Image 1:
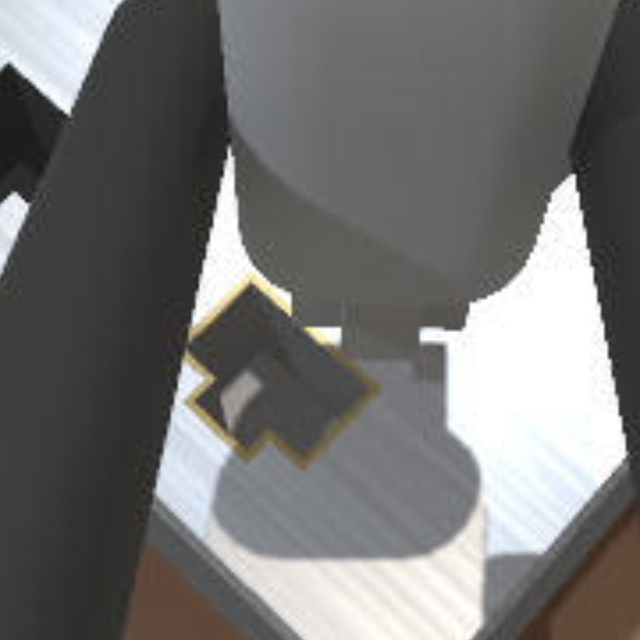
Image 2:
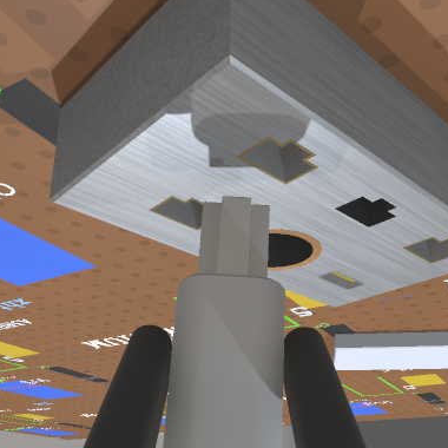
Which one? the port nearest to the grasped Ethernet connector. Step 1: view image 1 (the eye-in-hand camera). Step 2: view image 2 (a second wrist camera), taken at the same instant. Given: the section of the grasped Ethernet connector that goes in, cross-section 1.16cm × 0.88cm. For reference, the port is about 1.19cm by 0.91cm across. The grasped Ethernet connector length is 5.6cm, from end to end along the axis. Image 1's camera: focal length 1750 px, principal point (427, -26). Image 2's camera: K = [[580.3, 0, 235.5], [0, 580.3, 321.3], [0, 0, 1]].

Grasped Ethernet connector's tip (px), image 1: (378, 282)
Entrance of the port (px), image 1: (276, 368)
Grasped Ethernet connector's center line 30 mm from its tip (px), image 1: (400, 97)
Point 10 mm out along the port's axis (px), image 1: (268, 320)
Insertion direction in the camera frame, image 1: [-0.02, 0.51, 0.86]
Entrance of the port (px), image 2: (277, 162)
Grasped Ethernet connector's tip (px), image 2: (236, 212)
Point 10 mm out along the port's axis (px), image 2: (278, 212)
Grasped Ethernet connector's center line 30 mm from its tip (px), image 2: (226, 374)
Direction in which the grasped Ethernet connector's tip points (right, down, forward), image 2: [0.05, -0.94, 0.34]
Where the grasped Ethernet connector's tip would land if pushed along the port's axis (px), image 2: (236, 171)
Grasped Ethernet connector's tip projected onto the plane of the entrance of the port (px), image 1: (378, 324)

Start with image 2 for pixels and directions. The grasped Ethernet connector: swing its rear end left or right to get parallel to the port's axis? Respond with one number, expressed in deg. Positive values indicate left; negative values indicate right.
-2

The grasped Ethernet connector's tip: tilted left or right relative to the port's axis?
Right

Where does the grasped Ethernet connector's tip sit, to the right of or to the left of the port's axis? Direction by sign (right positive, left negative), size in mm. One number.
-7.4

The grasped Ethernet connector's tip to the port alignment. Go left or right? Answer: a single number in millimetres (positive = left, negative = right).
-7.4

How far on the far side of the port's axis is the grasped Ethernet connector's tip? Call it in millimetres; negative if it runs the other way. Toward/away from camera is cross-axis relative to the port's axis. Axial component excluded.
3.0

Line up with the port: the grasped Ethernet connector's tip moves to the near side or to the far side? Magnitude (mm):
Near side, 3.0 mm

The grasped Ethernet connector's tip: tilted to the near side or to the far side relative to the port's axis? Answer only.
Far side

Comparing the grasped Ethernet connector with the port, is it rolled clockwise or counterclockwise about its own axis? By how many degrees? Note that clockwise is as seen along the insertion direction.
Counterclockwise, 42°

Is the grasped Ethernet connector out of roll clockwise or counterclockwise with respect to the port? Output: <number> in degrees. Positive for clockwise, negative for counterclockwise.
-42
